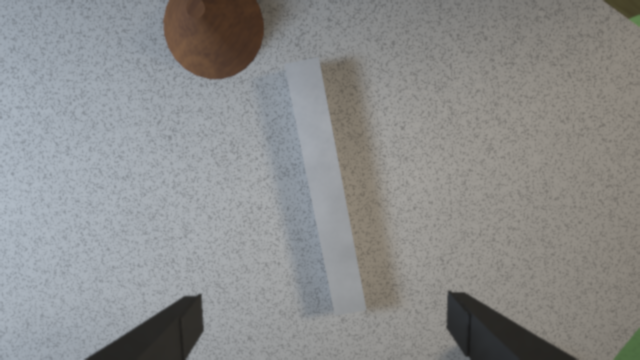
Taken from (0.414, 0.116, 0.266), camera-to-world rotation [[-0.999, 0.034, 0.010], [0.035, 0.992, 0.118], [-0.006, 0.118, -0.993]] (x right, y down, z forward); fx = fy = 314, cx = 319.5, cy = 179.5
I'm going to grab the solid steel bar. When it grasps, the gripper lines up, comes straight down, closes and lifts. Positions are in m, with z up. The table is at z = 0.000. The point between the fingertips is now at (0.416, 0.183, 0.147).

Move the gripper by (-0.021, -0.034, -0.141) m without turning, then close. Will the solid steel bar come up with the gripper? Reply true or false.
true

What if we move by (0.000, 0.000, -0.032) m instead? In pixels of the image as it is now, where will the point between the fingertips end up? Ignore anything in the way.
(323, 277)

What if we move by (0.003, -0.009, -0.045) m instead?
(318, 251)

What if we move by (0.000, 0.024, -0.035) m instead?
(325, 317)

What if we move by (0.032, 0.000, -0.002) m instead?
(246, 311)

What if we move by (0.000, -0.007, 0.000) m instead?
(323, 294)

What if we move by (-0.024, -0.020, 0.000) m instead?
(384, 260)
